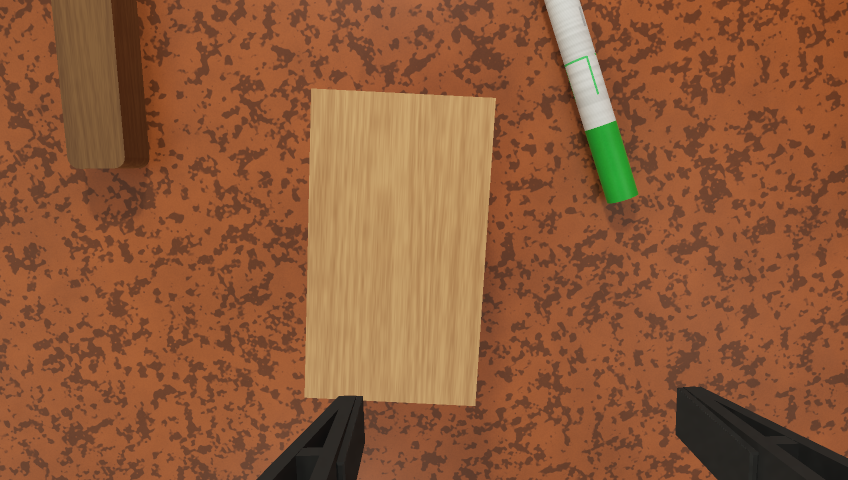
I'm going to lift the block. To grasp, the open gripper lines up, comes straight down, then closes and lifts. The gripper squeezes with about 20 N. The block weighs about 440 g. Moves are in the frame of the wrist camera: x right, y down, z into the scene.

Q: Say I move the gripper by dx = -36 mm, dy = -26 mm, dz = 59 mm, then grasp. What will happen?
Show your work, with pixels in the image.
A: Open fingertips: (281, 291) and (495, 285)
Their height above the table: 106 mm
Way in: clear.
Between the pads: nothing. They close 7 mm short of it.
Answer: The fingers miss it, and close on air.

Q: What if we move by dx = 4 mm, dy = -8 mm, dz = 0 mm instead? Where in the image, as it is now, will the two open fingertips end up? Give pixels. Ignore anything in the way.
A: (381, 384) and (692, 376)

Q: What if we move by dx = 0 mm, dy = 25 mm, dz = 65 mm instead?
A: (384, 427) and (592, 422)
